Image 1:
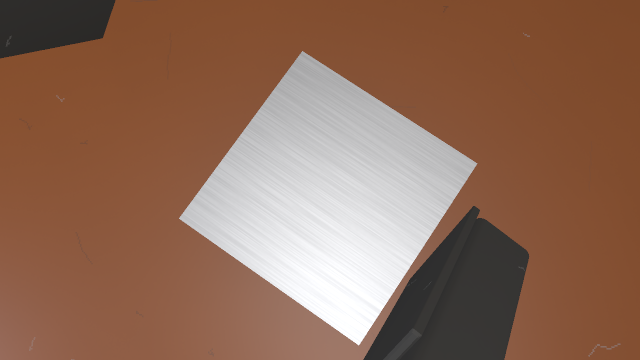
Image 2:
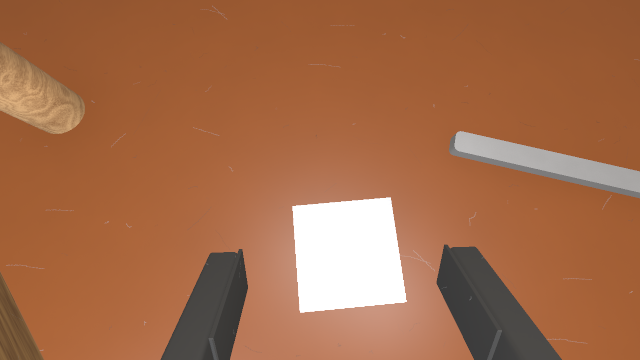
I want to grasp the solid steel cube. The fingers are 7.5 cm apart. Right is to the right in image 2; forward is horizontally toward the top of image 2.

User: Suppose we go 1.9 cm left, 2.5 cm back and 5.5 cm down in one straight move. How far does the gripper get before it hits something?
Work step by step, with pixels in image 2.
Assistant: Path of the gripper's tip: (343, 266) to (300, 312)
Height above the table: 13.6 cm to 8.1 cm
Nothing is in the way.
Answer: All the way
